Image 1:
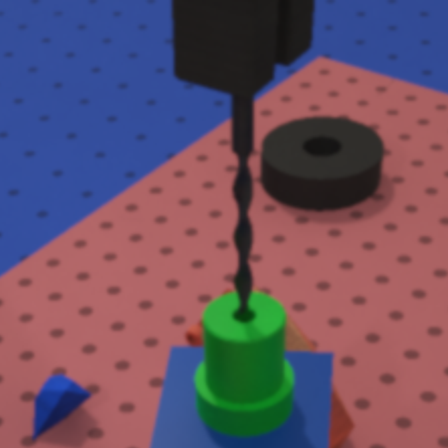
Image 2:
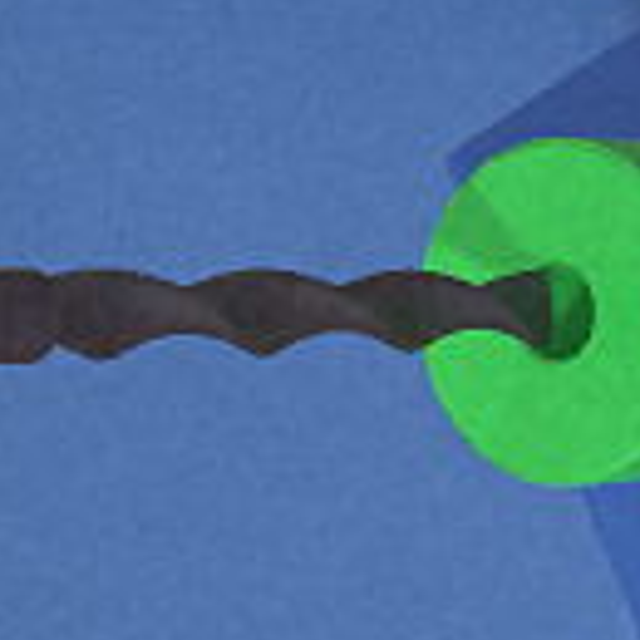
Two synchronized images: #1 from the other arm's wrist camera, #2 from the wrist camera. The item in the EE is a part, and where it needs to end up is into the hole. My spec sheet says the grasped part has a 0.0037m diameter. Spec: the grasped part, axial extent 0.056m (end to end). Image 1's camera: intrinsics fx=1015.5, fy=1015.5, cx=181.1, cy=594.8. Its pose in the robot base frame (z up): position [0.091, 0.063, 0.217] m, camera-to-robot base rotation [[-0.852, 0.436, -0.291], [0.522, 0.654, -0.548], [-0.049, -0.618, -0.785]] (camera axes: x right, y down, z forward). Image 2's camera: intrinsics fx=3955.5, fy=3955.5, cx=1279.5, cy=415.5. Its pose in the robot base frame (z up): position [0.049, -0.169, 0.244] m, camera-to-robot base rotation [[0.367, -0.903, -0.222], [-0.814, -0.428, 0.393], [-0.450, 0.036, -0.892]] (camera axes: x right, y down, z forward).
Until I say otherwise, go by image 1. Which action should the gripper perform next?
It's lined up and straight, so guide it straight in.
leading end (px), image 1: (243, 309)
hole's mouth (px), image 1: (244, 314)
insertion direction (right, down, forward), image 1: [0.05, 0.62, 0.78]
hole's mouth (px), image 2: (551, 312)
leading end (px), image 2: (539, 310)
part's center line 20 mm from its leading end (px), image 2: (232, 313)
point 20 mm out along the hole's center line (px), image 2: (249, 318)
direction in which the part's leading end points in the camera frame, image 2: [0.45, -0.03, 0.89]
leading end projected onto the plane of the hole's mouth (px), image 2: (555, 310)
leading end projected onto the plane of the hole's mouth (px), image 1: (243, 314)
